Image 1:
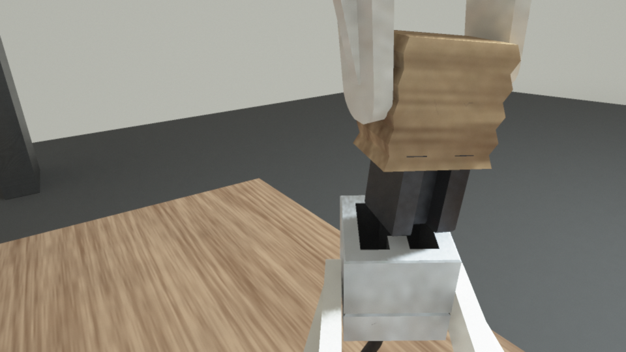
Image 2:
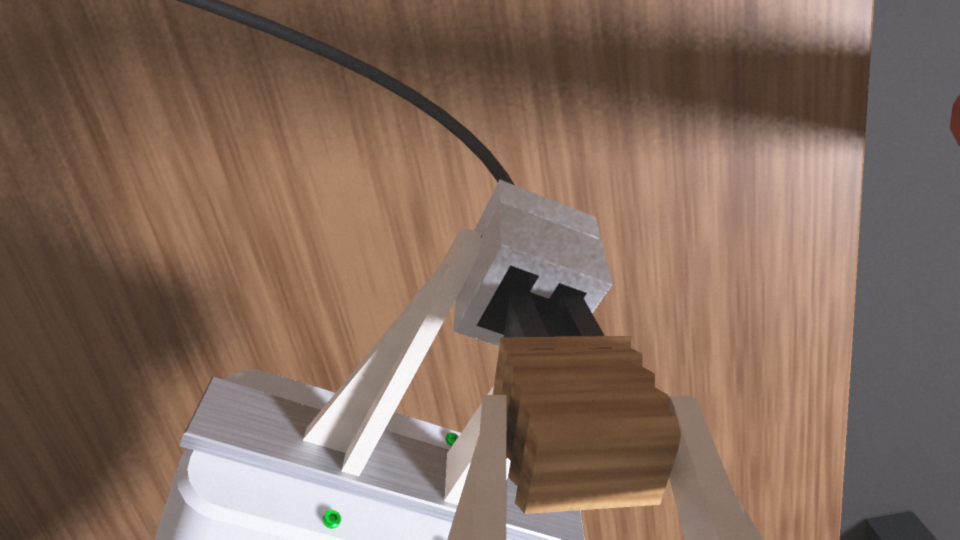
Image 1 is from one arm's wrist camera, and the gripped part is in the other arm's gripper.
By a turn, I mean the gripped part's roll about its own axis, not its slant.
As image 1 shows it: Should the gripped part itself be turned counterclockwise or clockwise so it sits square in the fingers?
counterclockwise
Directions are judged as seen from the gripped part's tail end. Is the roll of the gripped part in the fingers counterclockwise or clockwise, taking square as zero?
clockwise
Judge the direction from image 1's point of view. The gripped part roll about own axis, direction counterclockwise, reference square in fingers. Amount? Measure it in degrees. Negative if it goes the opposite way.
-7.3
